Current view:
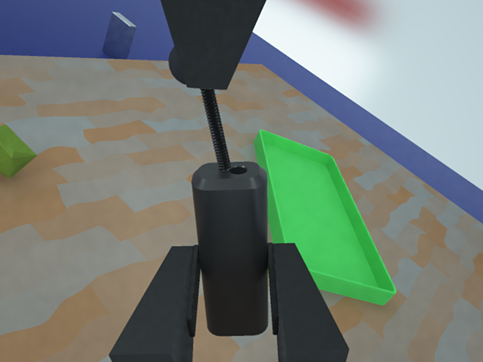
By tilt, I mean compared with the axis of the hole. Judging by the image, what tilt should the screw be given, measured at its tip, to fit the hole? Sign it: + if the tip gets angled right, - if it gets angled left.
-8°
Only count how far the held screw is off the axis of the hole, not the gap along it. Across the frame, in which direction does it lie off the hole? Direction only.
left
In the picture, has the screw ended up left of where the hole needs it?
Yes
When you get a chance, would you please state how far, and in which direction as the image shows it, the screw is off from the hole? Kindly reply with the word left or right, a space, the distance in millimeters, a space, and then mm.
left 3.9 mm
